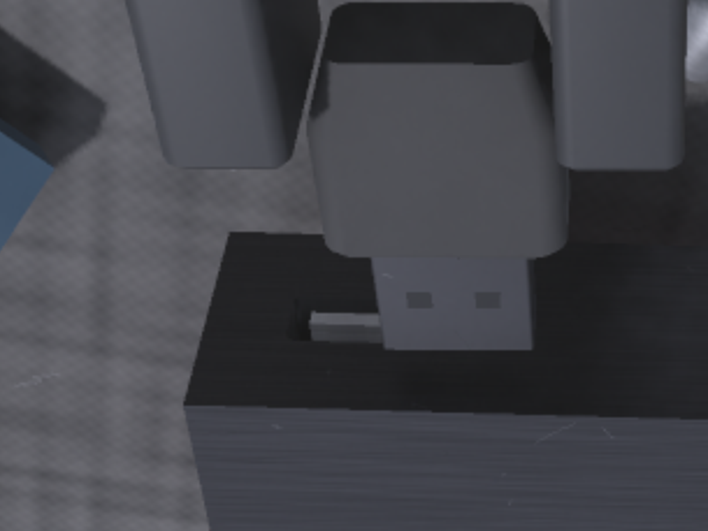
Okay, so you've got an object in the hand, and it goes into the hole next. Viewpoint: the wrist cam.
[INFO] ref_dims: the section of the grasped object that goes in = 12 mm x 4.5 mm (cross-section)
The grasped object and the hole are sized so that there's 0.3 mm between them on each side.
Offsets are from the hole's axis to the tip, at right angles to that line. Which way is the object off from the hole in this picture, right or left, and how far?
Right, 8 mm
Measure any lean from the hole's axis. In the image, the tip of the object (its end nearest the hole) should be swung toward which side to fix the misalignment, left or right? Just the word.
left
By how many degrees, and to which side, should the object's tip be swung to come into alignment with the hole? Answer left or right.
2.1 degrees, left
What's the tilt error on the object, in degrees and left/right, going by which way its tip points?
2.1° right
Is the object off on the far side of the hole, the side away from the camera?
No
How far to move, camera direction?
6 mm away from the camera.
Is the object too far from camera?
No
